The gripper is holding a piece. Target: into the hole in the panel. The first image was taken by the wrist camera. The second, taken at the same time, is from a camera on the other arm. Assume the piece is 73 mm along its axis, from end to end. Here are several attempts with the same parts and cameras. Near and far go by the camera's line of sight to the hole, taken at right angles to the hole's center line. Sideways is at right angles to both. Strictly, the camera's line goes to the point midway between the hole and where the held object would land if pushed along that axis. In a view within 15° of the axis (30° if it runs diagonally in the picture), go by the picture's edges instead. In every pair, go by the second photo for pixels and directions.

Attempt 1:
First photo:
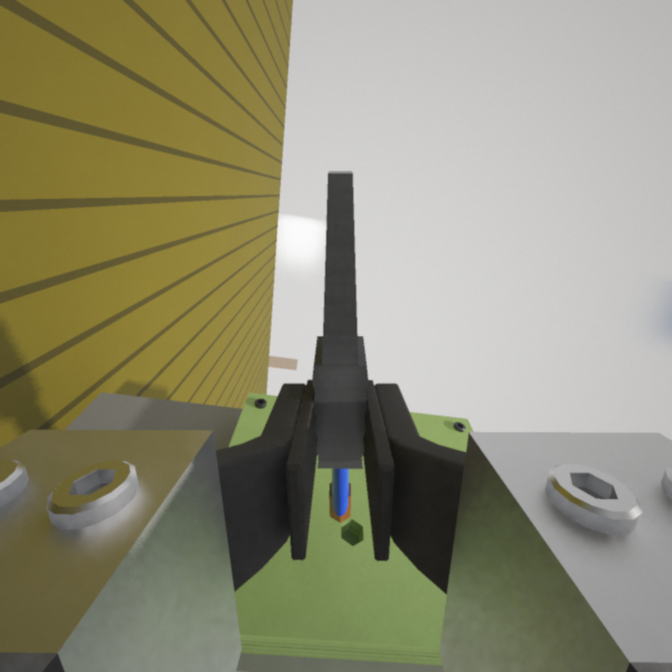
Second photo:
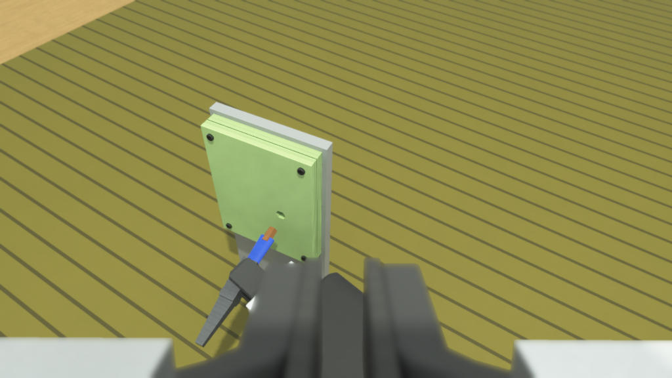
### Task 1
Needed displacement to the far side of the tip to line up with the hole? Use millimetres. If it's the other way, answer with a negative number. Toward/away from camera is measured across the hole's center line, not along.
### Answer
-4.2
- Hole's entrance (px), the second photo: [280, 215]
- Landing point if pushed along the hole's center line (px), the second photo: [280, 219]

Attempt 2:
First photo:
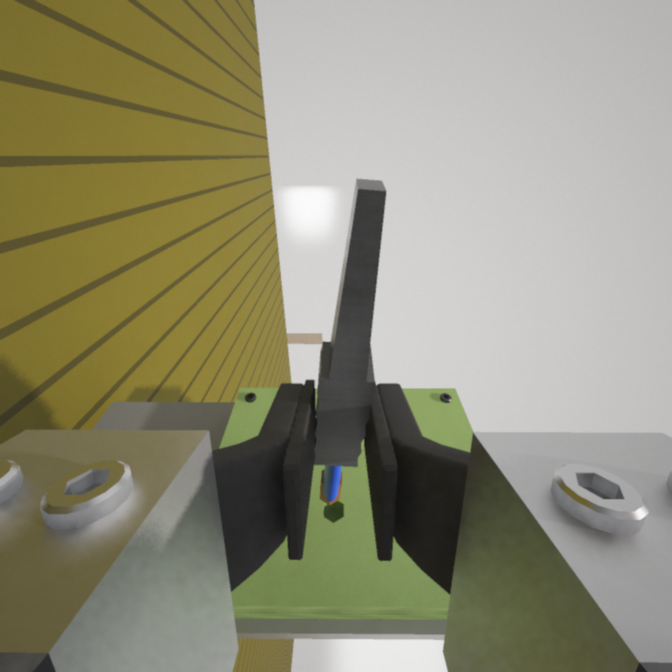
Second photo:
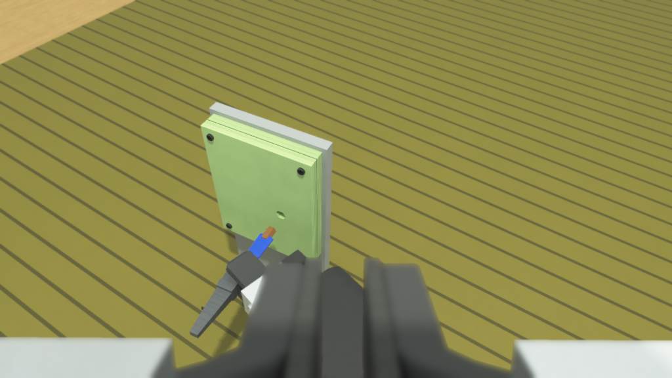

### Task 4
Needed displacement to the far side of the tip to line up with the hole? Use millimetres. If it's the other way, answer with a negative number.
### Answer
-0.6
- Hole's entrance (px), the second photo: [280, 215]
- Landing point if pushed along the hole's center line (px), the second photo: [281, 216]

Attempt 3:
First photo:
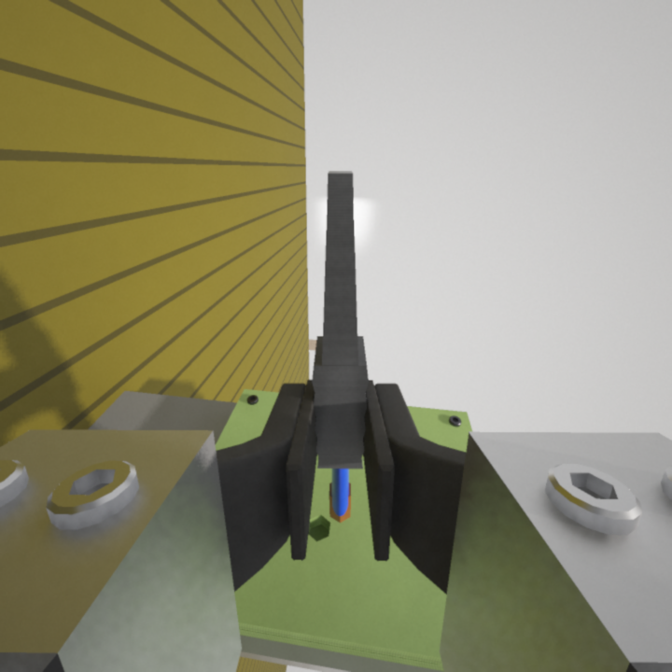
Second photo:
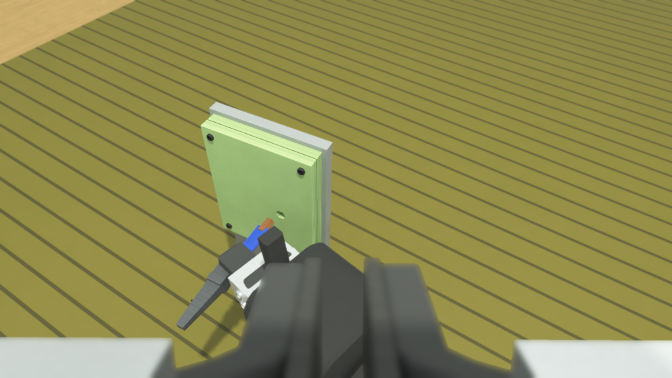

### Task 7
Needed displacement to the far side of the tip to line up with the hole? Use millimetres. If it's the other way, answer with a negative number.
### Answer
4.7
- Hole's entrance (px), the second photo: [280, 215]
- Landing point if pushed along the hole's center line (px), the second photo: [279, 208]
